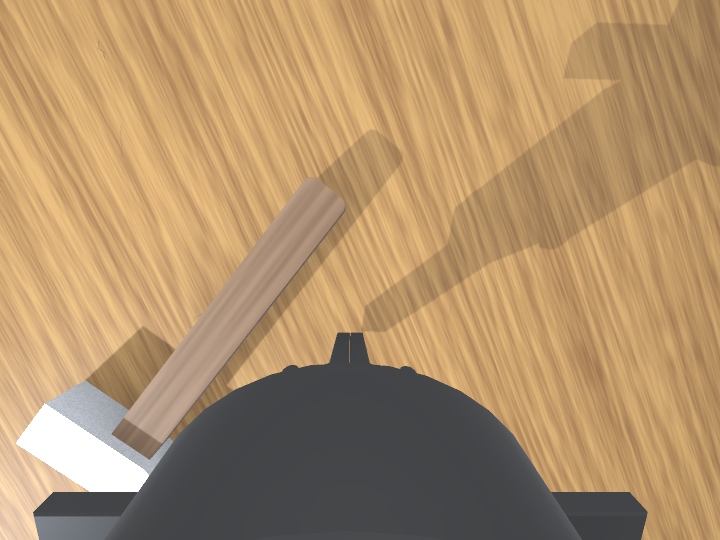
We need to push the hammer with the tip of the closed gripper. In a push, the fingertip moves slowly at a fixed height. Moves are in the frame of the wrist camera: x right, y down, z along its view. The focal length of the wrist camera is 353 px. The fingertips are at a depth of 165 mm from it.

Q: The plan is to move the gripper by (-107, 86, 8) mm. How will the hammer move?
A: It slides, and turns clockwise by about 45° (seen from above).

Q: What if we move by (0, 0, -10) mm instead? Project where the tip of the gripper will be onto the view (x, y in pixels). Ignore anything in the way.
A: (349, 348)

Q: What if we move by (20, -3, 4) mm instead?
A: (392, 336)

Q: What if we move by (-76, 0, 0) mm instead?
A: (186, 343)

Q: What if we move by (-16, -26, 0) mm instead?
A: (316, 288)
